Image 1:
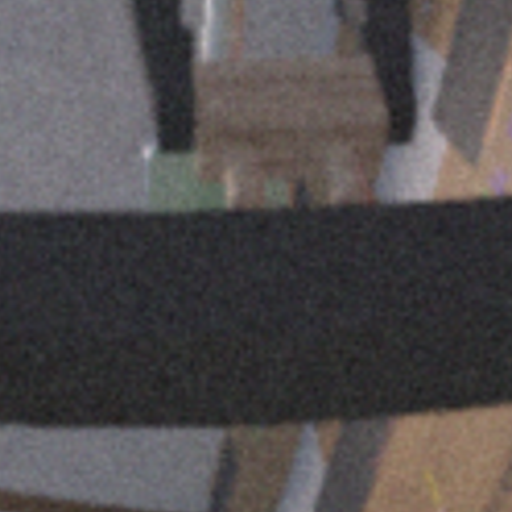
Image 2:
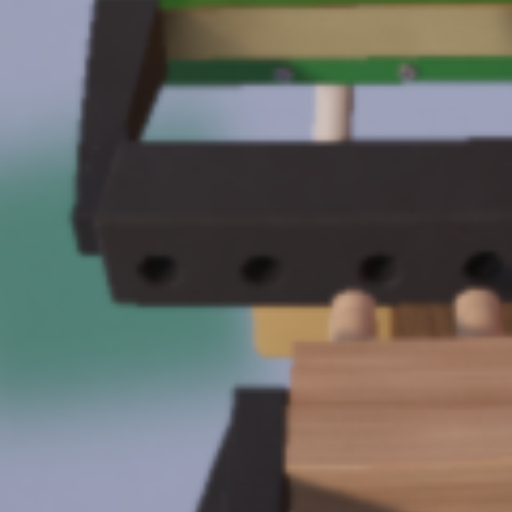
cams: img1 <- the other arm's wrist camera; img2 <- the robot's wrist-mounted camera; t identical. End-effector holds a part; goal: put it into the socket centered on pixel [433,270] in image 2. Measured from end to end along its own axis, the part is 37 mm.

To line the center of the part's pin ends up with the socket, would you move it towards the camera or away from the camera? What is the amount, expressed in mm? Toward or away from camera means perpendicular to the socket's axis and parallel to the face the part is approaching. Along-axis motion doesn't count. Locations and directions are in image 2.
away, 14.2 mm

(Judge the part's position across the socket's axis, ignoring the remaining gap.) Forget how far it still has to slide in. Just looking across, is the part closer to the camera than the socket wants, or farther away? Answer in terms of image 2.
closer

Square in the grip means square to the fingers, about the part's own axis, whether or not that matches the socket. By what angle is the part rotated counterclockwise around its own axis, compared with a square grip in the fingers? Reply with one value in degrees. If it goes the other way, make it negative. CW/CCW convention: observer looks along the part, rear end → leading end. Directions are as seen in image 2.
0.0

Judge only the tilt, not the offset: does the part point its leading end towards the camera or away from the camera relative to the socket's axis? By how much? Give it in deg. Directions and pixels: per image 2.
0.0 deg

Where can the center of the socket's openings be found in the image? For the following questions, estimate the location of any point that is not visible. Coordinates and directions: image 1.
(351, 244)

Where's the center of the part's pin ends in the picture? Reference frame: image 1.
(300, 206)

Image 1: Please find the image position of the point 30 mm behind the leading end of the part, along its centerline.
(284, 103)

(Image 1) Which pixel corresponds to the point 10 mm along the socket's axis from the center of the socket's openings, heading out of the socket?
(343, 199)

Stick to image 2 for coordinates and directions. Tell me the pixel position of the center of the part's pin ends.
(415, 303)

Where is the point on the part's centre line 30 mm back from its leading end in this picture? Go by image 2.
(426, 455)

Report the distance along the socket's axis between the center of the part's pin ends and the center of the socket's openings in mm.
22.6 mm

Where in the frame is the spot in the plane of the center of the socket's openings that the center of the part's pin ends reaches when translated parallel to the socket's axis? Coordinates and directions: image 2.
(408, 213)

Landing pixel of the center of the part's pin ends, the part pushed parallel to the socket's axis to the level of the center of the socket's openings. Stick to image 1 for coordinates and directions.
(314, 301)
